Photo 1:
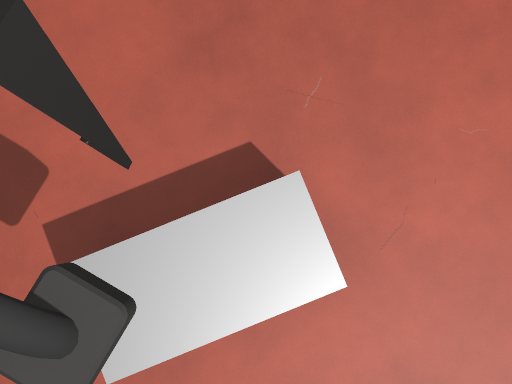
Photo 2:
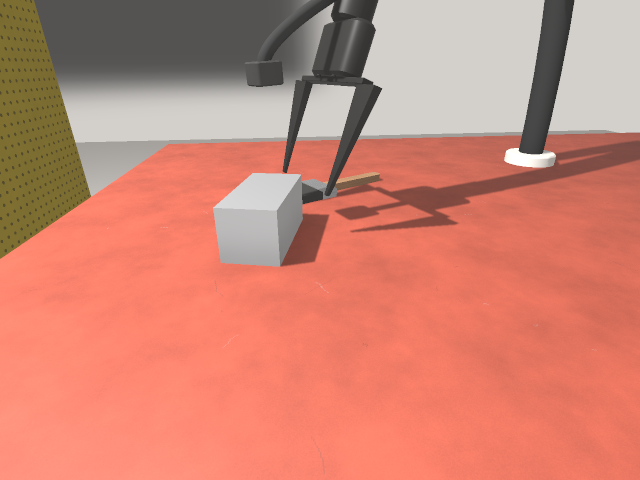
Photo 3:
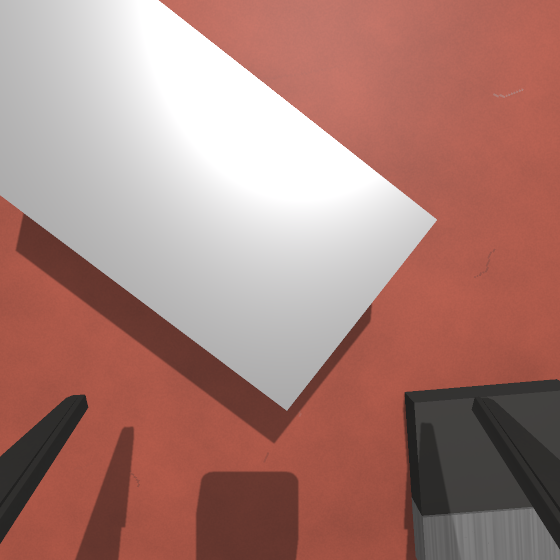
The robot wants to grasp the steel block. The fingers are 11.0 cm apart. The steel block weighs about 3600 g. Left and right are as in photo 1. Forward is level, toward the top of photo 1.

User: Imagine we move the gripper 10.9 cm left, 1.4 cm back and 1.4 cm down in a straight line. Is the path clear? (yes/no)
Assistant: yes
